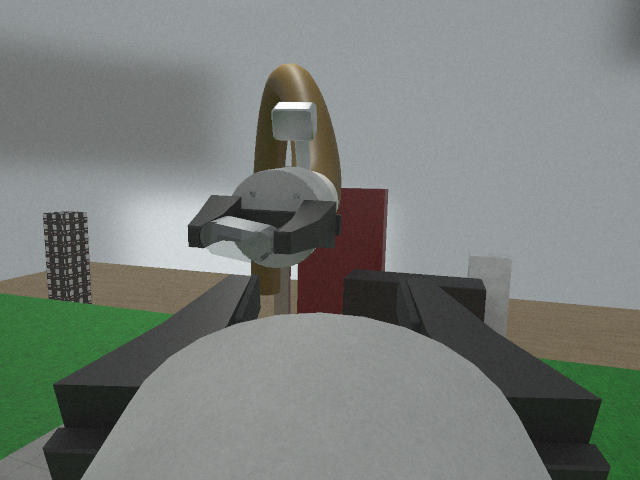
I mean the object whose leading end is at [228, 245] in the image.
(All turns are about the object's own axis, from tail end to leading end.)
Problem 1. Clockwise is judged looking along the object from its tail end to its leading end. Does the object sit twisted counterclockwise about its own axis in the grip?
yes

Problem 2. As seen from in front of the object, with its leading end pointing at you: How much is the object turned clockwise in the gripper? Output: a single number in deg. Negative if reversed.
9

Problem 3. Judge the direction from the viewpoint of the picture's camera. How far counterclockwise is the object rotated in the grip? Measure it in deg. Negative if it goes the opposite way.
-9
